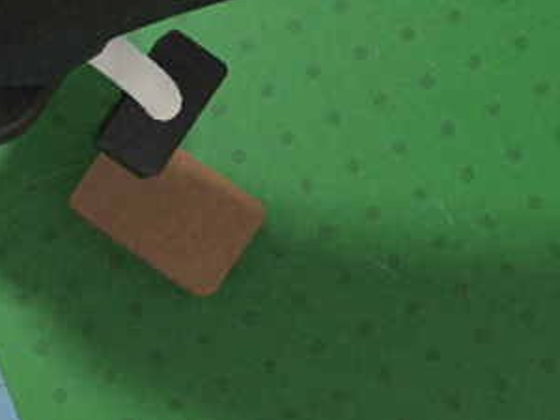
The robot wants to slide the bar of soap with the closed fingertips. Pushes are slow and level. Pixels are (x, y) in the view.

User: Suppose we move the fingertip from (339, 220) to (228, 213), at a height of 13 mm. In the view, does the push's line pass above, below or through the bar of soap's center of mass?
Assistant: Through it

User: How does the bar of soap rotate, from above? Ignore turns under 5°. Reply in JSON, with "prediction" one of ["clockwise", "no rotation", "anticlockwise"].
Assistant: {"prediction": "no rotation"}
